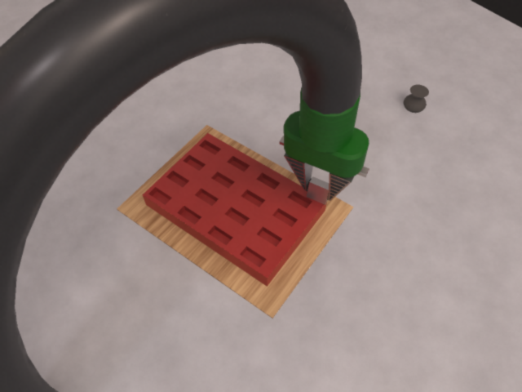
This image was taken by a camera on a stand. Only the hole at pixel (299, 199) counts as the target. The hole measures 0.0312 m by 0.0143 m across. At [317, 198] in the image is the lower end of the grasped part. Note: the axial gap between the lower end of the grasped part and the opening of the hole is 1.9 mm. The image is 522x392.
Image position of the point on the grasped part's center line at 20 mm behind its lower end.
[319, 188]
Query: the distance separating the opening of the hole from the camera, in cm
62.5 cm
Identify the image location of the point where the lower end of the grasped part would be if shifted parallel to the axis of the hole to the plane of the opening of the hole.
[317, 198]
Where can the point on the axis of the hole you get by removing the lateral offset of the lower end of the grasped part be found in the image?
[299, 198]
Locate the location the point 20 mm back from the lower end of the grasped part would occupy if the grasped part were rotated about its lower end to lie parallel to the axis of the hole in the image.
[318, 189]
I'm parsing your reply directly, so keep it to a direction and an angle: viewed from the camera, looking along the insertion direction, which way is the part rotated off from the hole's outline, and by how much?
counterclockwise 8°
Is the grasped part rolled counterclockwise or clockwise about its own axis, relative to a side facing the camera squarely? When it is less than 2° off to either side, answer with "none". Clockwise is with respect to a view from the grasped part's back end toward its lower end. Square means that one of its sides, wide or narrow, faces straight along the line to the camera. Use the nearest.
Clockwise
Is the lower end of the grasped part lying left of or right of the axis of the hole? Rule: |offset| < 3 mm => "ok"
Right
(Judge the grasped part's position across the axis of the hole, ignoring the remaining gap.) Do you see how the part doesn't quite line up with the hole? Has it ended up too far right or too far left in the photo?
It's ended up too far right.
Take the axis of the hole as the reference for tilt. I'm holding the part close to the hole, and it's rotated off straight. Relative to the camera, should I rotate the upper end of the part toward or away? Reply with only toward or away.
toward
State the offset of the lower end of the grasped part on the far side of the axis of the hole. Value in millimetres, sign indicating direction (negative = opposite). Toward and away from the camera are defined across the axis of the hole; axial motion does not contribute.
+5.1
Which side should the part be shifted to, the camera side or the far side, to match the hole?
The camera side, 5.1 mm.
